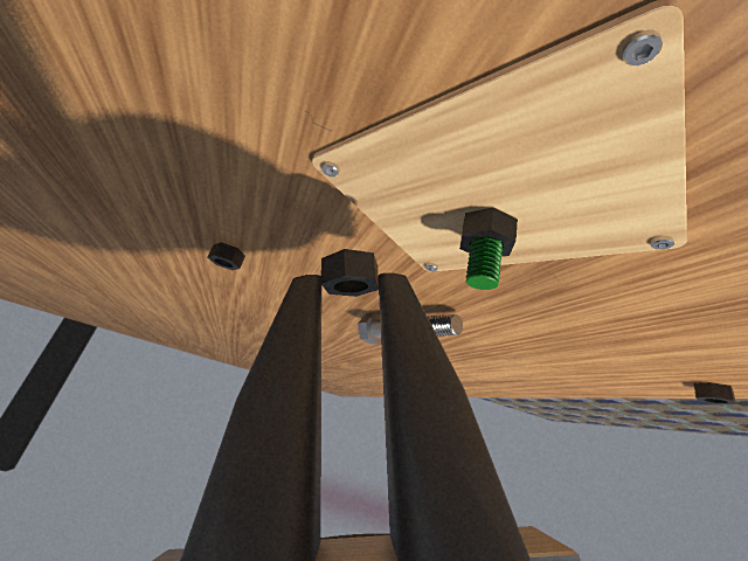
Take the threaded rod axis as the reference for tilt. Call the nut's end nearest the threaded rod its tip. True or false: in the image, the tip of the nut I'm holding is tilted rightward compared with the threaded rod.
False

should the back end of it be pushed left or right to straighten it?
left

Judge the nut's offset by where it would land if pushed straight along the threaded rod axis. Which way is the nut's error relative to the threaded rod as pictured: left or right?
Left

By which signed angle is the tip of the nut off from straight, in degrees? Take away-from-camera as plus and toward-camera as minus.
-2°

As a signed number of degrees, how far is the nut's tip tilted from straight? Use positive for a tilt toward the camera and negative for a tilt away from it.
+2°

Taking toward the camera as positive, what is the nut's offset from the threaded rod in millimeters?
2.3 mm

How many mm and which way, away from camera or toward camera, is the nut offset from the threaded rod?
2.3 mm toward the camera.
